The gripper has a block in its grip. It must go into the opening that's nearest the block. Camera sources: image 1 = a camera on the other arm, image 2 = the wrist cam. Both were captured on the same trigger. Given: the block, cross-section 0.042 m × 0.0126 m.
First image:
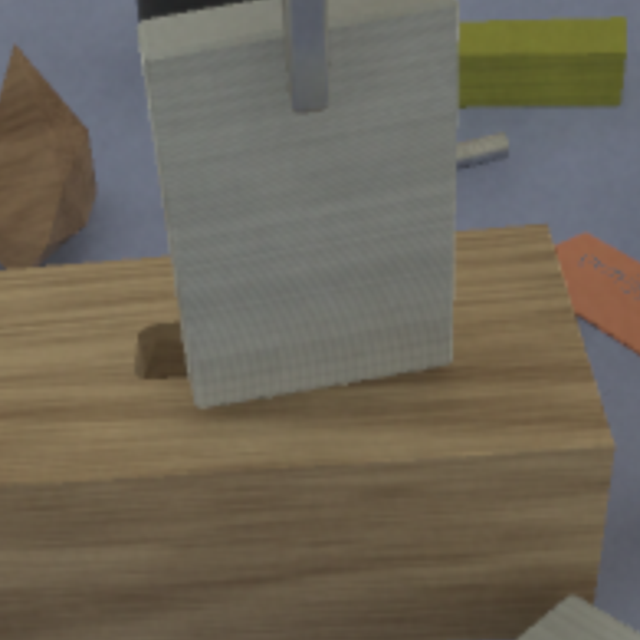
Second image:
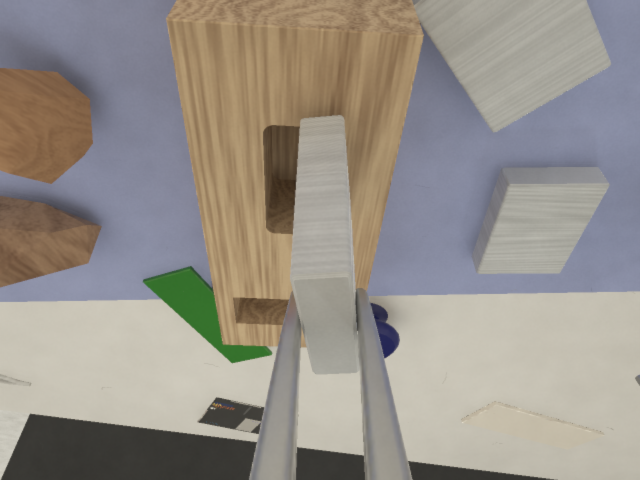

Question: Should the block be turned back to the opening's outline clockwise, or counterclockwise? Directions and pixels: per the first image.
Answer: clockwise

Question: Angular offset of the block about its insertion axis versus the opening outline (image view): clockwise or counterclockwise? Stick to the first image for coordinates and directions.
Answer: counterclockwise

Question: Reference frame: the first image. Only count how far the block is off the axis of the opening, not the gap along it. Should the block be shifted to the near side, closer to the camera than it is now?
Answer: No

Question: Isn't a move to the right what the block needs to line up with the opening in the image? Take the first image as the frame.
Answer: No

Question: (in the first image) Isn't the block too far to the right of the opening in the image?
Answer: Yes

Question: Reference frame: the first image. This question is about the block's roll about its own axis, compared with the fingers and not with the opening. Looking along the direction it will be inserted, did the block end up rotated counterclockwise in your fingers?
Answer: Yes
